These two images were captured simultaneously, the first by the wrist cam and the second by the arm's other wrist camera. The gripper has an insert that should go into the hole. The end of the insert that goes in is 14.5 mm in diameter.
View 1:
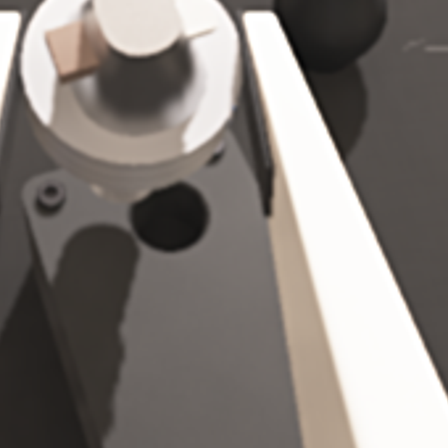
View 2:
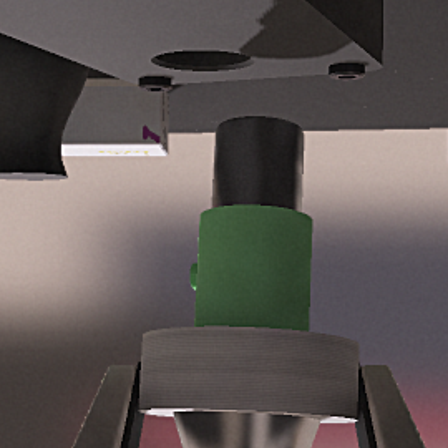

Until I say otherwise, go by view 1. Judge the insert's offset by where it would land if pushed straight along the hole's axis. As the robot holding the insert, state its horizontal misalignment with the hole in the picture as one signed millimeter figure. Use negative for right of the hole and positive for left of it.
+9.2 mm
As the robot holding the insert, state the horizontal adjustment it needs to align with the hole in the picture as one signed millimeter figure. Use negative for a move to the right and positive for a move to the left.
-9.2 mm
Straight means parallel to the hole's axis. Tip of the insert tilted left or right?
Left
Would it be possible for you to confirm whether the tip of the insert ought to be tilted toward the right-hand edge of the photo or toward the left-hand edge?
It ought to be tilted toward the right-hand edge.
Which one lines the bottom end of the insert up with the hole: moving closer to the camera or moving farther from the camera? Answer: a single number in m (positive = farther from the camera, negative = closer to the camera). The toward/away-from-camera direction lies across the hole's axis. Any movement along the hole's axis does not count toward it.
-0.0042
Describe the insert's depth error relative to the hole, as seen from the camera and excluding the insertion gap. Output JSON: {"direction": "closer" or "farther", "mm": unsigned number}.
{"direction": "farther", "mm": 4.2}
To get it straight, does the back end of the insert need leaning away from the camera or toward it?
Away from the camera
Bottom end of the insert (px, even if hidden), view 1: (122, 167)
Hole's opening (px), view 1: (168, 215)
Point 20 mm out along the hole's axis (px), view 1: (171, 160)
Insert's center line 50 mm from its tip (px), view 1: (133, 48)
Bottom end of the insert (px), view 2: (260, 130)
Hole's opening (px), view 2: (203, 61)
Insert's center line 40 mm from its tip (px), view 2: (249, 375)
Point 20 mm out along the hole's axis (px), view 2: (203, 188)
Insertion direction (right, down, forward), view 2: [0.00, -1.00, -0.02]
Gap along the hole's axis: 0.0103 m
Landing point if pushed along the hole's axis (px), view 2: (260, 66)
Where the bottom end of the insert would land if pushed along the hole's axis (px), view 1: (122, 195)
